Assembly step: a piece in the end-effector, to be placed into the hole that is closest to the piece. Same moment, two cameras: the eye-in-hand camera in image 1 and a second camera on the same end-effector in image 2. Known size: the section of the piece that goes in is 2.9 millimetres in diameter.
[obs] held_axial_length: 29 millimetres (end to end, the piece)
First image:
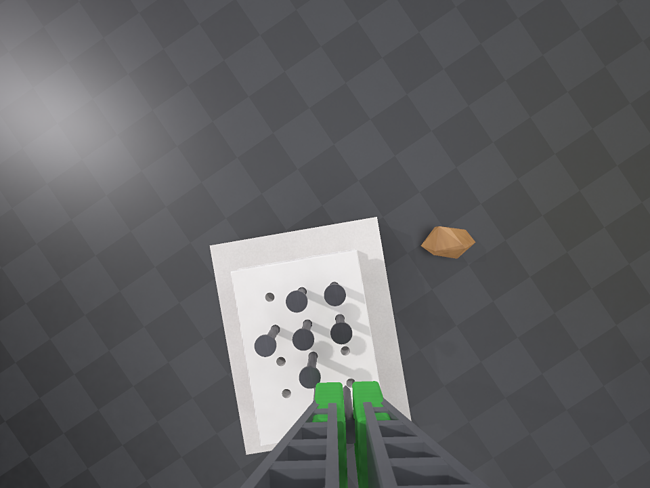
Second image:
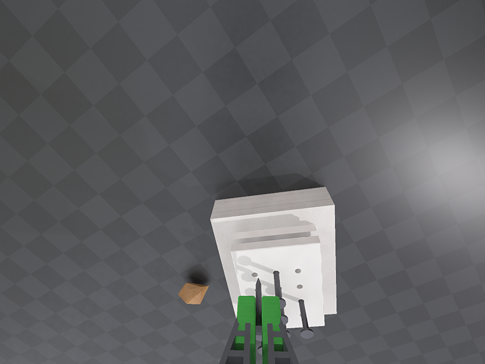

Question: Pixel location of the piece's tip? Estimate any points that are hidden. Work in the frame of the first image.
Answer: [345, 385]

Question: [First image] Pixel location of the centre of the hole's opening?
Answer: [350, 383]

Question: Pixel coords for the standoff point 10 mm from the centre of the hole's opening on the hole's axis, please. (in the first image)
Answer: [352, 395]

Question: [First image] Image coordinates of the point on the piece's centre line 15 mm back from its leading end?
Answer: [347, 406]

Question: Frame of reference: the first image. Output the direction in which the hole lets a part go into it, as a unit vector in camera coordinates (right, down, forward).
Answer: [0.02, -0.02, 1.00]

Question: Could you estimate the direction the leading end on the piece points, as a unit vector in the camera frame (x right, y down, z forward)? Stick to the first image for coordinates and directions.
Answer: [0.02, -0.02, 1.00]

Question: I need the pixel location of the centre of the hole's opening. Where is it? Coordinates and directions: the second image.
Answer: [254, 274]

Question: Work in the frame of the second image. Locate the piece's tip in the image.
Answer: [258, 278]

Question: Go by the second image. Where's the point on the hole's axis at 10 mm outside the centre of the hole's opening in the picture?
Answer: [254, 290]

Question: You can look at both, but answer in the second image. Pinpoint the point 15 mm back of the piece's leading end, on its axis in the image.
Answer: [258, 302]

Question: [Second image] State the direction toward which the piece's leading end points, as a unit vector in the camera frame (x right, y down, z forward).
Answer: [0.05, -0.45, 0.89]

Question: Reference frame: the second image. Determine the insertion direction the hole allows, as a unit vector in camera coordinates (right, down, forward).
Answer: [0.05, -0.45, 0.89]

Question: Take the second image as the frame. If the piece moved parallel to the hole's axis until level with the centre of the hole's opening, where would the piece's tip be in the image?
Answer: [258, 274]

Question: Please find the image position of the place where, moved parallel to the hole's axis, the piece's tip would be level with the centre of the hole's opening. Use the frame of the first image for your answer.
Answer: [345, 383]
